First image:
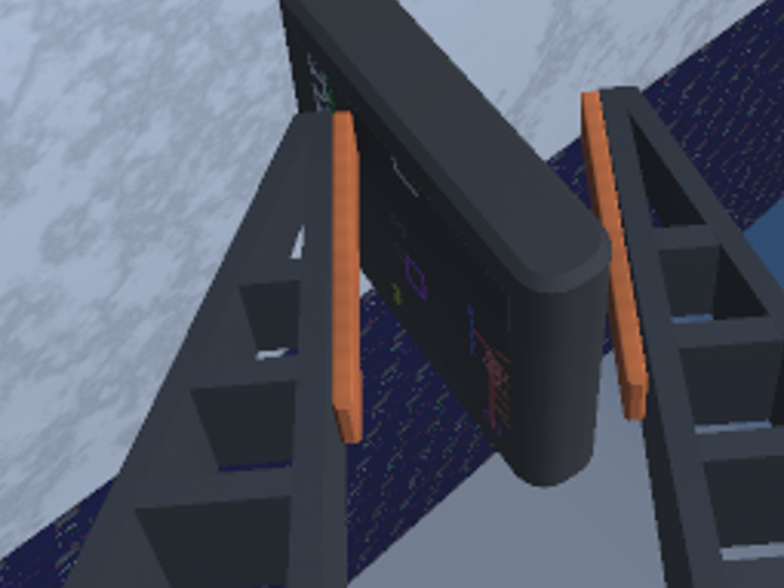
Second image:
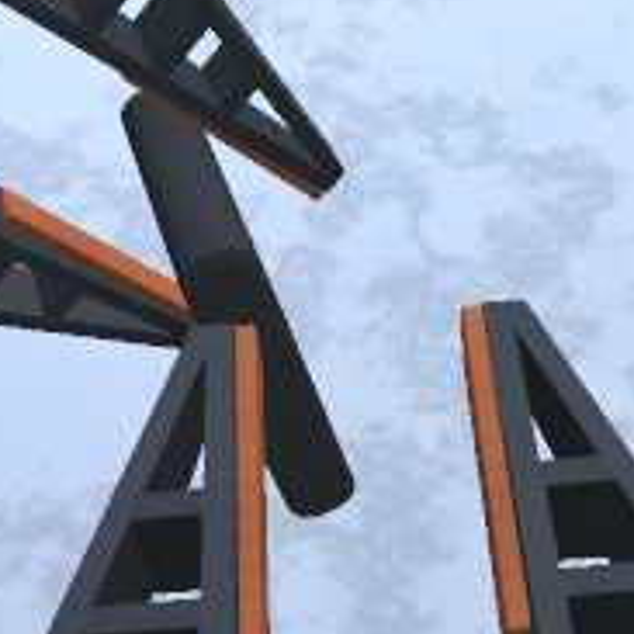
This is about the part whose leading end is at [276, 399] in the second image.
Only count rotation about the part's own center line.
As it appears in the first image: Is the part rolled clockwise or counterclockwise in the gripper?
Counterclockwise
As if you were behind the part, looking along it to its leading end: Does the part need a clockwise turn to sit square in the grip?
Yes
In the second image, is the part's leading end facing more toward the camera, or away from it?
Toward
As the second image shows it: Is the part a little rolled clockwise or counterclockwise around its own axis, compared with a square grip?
Clockwise
